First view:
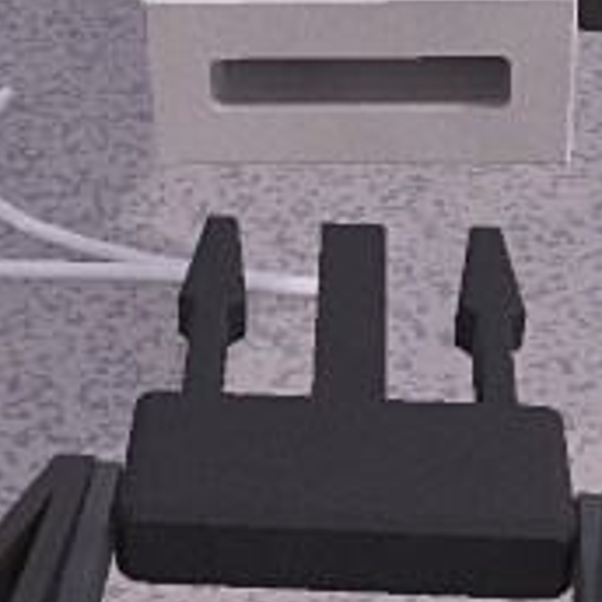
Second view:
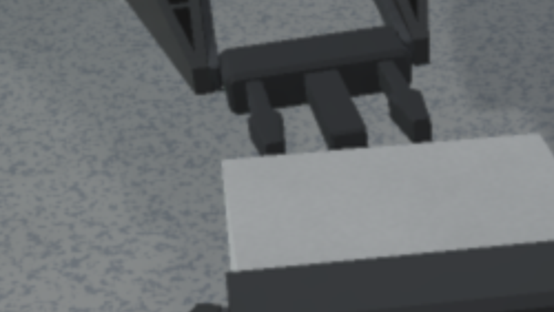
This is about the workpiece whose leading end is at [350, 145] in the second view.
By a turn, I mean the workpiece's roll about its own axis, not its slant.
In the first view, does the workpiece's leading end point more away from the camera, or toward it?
away
